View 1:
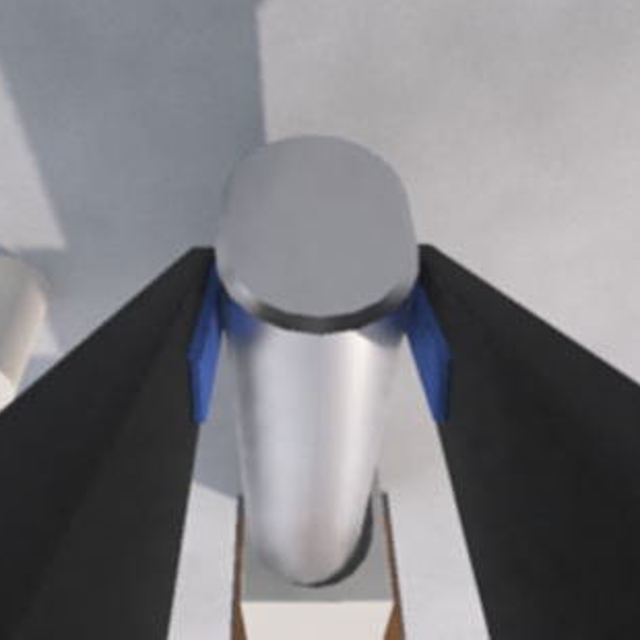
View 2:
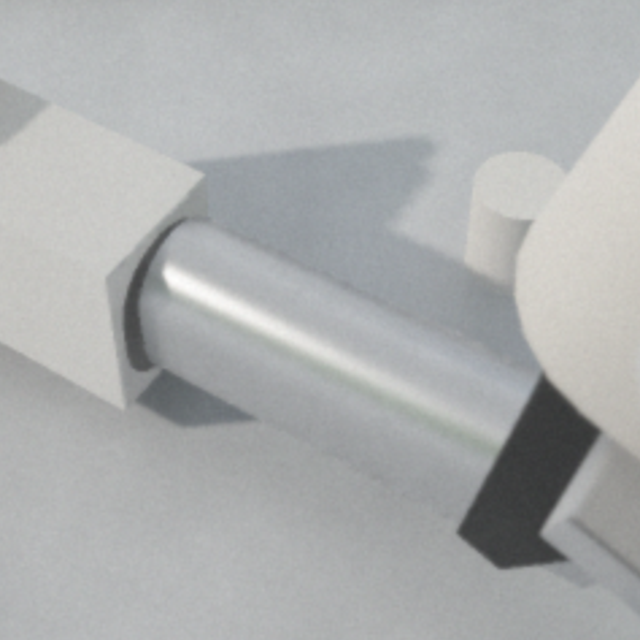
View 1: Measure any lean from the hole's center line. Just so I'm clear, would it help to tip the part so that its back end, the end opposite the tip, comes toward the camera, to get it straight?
No

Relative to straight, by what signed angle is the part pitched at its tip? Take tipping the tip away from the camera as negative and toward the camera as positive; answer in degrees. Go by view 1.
-2.1°

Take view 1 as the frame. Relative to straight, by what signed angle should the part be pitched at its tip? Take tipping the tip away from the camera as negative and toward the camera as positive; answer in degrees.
+2.1°

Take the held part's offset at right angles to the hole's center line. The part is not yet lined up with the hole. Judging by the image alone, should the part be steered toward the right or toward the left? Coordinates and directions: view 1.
Toward the right
